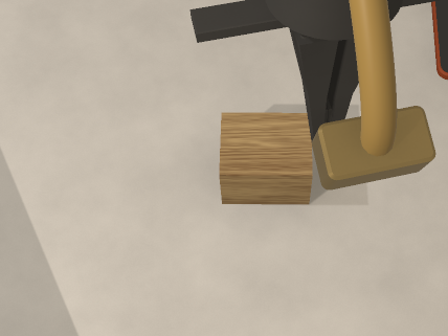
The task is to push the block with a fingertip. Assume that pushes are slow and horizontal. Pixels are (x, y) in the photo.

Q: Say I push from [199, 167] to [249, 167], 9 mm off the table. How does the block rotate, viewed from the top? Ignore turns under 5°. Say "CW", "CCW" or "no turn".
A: no turn
